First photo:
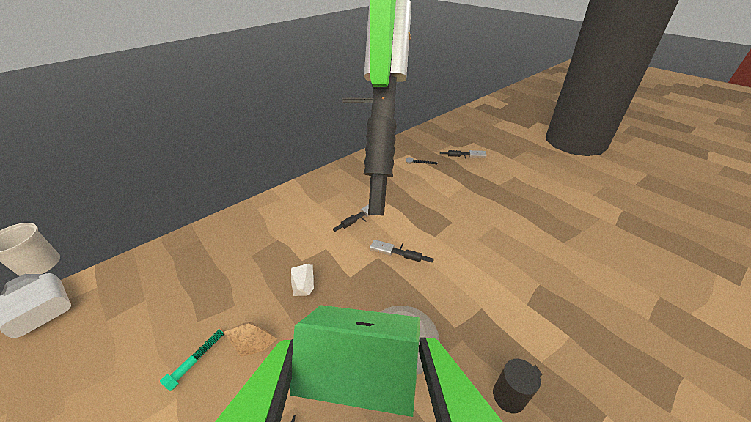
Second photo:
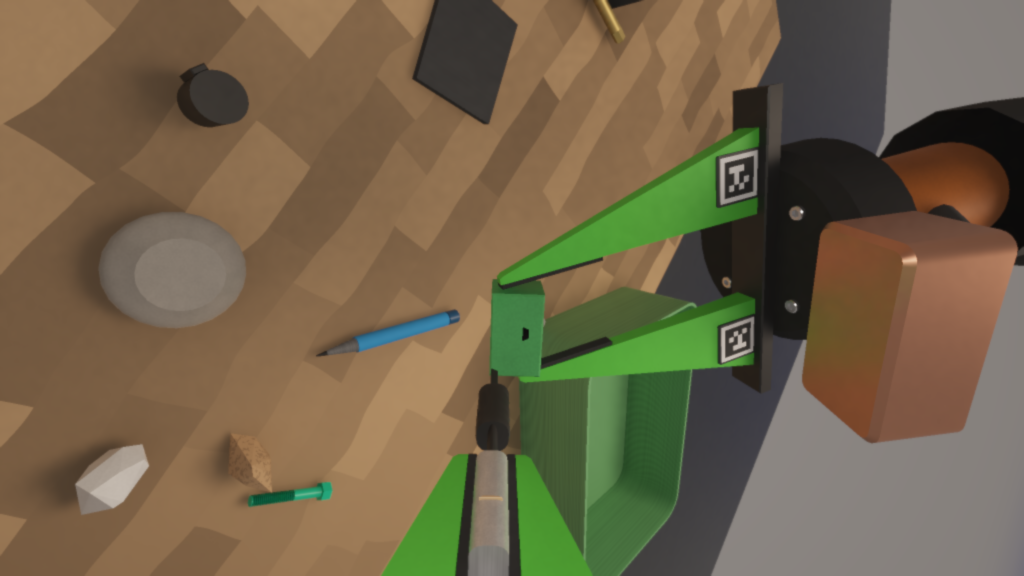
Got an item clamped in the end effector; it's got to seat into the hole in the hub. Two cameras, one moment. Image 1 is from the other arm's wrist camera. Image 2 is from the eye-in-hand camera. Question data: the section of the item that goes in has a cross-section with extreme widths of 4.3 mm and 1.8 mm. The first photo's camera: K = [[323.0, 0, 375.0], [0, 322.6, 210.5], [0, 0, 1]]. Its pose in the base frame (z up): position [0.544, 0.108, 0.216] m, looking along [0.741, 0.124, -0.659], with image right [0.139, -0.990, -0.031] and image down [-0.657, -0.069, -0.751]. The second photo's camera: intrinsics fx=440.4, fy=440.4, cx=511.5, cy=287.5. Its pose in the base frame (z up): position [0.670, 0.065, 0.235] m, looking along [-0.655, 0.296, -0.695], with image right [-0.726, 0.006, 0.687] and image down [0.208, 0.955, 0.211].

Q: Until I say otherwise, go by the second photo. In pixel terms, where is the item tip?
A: (494, 375)
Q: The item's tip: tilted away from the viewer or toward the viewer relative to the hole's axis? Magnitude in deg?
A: 0°
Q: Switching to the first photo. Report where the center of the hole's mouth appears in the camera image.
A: (364, 324)
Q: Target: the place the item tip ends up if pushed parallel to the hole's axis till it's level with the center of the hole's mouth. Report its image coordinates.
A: (368, 312)
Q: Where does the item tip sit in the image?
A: (375, 215)
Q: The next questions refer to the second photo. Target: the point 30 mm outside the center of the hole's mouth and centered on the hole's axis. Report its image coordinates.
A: (532, 383)
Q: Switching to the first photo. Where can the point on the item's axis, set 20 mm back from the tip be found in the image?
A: (380, 138)
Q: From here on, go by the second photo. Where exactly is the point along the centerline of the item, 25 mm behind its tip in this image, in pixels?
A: (492, 437)
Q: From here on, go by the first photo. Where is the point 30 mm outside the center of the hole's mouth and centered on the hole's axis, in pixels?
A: (373, 194)
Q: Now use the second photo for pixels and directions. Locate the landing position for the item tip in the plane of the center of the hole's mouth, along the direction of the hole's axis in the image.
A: (495, 335)
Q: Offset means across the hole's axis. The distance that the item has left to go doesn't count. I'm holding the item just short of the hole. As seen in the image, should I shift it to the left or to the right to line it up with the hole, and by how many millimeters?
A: To the right, 9.2 mm
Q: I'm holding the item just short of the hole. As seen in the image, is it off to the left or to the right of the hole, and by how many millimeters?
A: To the left, 9.2 mm
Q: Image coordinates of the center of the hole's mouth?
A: (525, 334)
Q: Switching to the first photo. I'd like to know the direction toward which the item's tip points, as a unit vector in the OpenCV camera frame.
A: [-0.07, 1.00, -0.01]
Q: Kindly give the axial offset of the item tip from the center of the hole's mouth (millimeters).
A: 25.2
